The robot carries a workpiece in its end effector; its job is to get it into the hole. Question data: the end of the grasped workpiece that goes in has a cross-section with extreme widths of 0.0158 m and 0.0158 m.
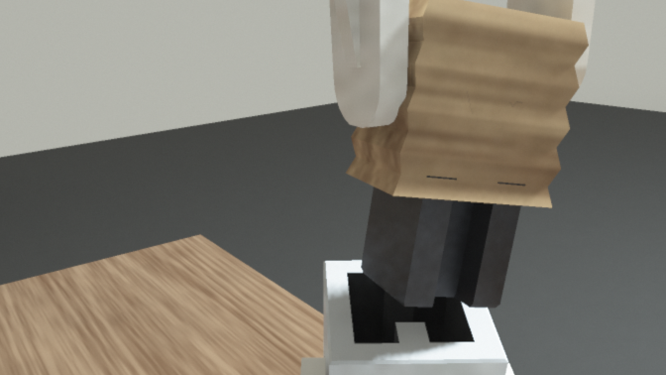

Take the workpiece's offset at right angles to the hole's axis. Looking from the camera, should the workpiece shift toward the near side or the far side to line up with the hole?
Far side
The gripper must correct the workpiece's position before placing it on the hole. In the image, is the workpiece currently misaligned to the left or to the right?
To the right
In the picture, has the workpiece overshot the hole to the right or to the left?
It has overshot to the right.
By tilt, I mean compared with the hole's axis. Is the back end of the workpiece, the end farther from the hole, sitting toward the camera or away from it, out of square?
Away from it
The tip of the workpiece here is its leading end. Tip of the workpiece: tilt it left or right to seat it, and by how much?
Right by 5°
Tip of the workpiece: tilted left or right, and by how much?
Left by 5°
